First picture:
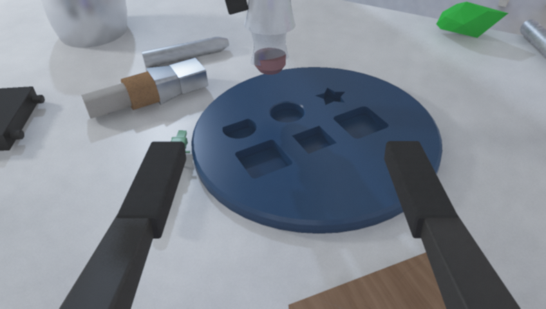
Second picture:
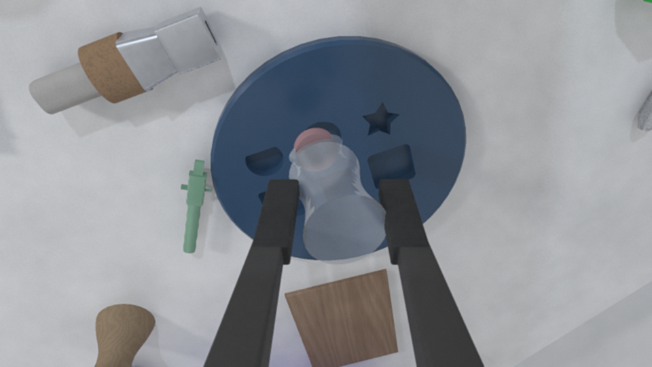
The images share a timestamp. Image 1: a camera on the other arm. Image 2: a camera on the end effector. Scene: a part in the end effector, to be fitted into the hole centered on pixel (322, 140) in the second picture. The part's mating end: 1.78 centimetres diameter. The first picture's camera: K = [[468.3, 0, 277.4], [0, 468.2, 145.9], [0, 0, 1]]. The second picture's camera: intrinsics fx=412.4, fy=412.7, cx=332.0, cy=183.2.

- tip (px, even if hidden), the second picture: (313, 143)
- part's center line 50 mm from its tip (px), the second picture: (338, 210)
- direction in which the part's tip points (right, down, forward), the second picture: [-0.21, -0.53, 0.82]
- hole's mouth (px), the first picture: (287, 111)
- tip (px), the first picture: (270, 69)
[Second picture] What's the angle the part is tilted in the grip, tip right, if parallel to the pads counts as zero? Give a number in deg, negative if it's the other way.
-12
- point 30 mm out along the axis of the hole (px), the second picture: (331, 174)
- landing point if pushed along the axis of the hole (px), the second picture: (307, 120)
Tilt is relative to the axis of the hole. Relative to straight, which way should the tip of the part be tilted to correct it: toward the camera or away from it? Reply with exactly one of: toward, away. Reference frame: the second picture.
toward
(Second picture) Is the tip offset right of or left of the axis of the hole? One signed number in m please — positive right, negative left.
-0.0043
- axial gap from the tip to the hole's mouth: 0.0222 m
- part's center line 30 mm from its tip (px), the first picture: (269, 17)
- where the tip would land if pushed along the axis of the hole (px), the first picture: (271, 101)
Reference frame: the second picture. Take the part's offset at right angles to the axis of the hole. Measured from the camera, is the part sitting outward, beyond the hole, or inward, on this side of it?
Inward
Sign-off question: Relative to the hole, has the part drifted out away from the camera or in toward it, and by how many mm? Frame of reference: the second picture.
In toward the camera, 13.0 mm
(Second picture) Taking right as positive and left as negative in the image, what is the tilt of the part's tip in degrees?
-3°
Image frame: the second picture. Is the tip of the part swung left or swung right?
It's swung left.
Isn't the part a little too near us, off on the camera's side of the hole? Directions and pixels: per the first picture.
No
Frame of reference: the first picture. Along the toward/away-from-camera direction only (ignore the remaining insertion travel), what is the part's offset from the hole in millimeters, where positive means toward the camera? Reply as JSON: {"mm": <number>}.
{"mm": -10.4}
